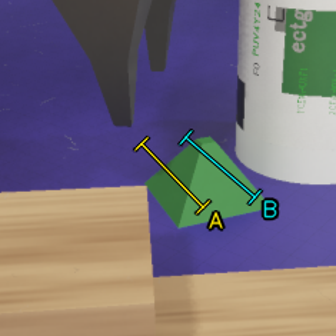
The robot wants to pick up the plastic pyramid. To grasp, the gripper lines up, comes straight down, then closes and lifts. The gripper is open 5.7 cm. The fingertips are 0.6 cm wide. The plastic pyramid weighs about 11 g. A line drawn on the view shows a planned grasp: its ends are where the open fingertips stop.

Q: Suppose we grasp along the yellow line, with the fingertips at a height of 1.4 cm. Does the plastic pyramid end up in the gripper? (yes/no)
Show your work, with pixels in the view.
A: Open fingertips: (141, 143) and (203, 207)
Way in: clear.
Between the pads: nothing. They close 0.3 cm to the side of it.
Answer: no
